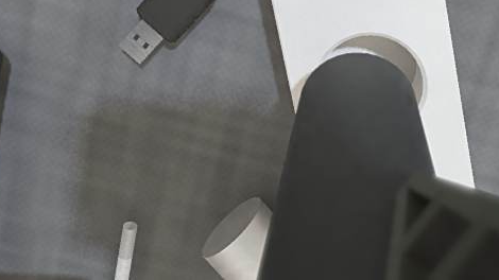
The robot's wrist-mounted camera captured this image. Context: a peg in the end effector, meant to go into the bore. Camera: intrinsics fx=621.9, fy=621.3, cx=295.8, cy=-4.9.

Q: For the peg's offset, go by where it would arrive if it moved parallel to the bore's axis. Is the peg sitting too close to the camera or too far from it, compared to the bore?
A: Too close
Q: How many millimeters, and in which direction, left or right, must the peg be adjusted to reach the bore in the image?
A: 3.3 mm, right
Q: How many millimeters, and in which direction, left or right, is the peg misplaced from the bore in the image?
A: 3.3 mm, left
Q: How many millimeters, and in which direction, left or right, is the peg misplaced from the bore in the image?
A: 3.3 mm, left
